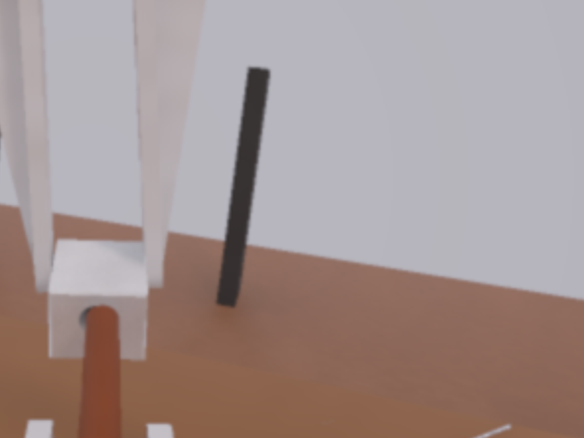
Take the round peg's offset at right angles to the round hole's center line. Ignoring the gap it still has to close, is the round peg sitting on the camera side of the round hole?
Yes
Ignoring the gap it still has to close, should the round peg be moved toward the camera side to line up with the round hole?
No
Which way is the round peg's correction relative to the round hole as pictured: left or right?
Left
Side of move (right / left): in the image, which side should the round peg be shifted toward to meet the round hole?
Left
